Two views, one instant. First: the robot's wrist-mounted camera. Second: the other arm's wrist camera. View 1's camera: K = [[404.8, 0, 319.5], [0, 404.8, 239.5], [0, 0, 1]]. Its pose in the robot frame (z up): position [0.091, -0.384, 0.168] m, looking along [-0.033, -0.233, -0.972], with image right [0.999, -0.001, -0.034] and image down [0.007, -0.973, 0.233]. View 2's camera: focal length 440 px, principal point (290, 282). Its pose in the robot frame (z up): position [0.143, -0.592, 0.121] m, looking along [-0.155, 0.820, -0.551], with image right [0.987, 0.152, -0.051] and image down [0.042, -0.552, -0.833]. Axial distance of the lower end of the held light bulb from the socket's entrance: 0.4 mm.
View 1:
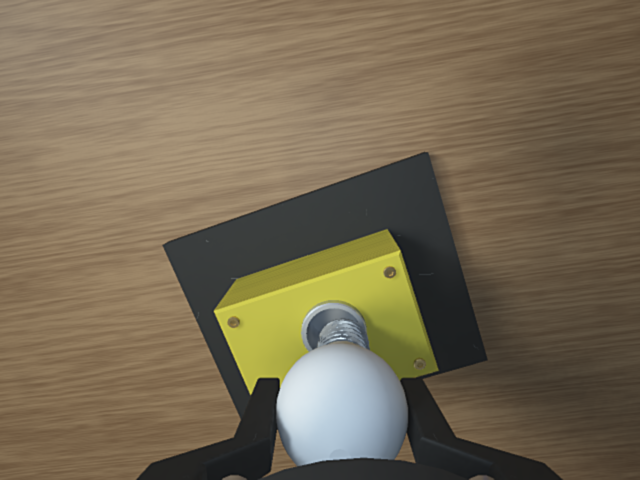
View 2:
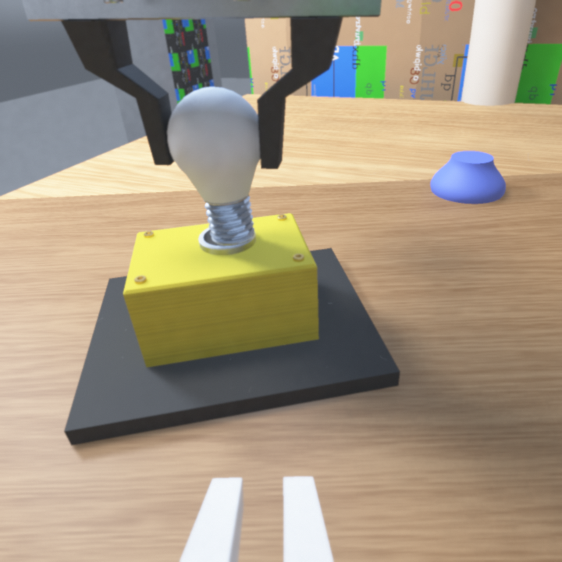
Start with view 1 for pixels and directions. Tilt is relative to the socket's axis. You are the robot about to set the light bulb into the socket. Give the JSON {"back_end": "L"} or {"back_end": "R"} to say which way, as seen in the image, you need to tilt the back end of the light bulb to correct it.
{"back_end": "R"}
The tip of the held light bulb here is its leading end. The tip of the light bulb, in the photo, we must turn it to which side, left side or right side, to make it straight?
left
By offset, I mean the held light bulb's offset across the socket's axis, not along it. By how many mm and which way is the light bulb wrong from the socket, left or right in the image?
3.1 mm right
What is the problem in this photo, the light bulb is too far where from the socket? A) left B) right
B
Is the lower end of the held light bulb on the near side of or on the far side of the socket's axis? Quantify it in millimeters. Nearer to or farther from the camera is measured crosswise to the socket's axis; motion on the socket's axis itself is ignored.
far side, 2.3 mm
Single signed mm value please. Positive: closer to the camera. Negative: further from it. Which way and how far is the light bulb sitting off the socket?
-2.3
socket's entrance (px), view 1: (333, 334)
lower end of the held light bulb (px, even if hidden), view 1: (343, 340)
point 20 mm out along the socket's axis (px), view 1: (333, 366)
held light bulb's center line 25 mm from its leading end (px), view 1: (342, 383)
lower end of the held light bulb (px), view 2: (233, 236)
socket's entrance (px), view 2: (227, 234)
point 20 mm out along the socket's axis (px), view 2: (219, 185)
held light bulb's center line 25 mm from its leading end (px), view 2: (222, 172)
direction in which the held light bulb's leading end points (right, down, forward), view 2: [0.08, 0.84, 0.54]
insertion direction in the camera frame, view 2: [0.05, 0.83, 0.55]
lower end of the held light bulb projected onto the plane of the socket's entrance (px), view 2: (233, 237)
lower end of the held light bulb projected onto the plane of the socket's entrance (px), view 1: (343, 340)
